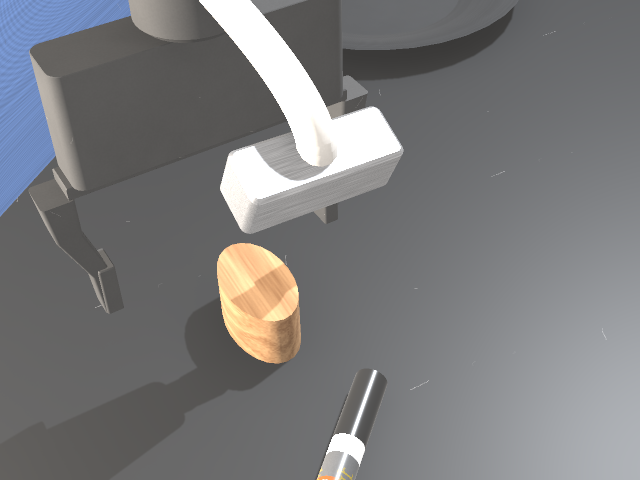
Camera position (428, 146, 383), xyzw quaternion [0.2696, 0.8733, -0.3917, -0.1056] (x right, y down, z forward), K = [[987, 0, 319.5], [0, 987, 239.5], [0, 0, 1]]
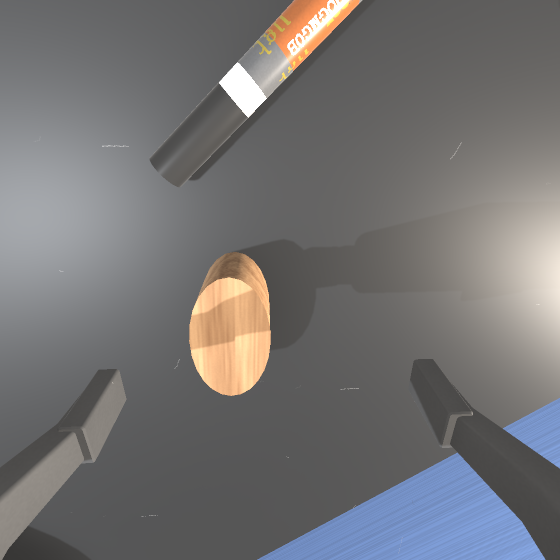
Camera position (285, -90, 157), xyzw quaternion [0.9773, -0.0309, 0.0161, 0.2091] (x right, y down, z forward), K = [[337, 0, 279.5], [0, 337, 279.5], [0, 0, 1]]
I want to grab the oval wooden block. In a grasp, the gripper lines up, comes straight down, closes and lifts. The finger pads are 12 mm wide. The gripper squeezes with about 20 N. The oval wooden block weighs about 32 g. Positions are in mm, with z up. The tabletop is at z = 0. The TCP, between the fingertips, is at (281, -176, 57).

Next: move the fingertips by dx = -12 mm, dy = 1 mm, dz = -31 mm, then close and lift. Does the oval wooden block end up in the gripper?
Yes
